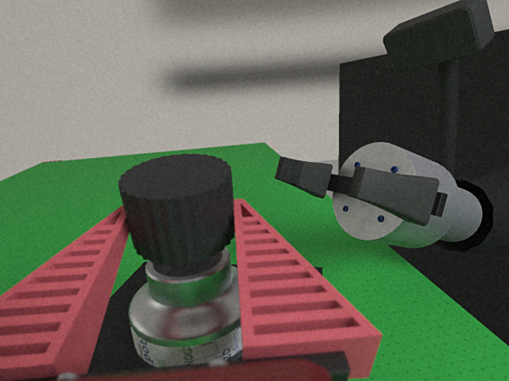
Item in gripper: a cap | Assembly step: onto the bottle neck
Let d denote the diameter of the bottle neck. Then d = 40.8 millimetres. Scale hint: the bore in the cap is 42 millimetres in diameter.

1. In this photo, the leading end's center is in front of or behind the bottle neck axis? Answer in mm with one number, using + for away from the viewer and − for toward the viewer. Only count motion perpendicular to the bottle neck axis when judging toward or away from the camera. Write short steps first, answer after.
Leading end at [185, 232], bottle neck at [188, 258]
Gap along the axis ≈ 14.8 mm
Pushed straight on, it lands at [189, 260]
Its miss has a component of 2.9 px toward the viewer
Scale that way ≈ 0.98 px/mm
Offset = 2.9 / 0.98 = 3.0 mm
Final answer: -3.0
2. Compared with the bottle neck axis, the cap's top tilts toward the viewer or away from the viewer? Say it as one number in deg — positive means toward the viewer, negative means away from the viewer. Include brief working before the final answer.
If it were straight, the cap would be seen about 67° from end-on
It's seen about 57° from end-on
Its top leans 67 - 57 = 10° toward the viewer, so its leading end points away from the viewer
Final answer: +10
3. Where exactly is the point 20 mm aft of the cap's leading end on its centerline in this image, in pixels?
[179, 195]
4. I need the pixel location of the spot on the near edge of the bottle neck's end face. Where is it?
[191, 279]
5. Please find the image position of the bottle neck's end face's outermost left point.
[146, 265]
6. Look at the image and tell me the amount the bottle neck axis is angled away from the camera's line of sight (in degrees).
62
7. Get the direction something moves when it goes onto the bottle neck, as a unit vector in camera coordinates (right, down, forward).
[0.07, 0.95, 0.30]
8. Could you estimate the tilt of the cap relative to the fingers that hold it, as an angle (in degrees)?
95
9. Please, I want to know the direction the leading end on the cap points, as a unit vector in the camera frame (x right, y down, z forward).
[0.04, 0.89, 0.46]
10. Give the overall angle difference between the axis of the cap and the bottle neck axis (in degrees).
10
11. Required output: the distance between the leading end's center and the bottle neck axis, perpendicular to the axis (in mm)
3.0
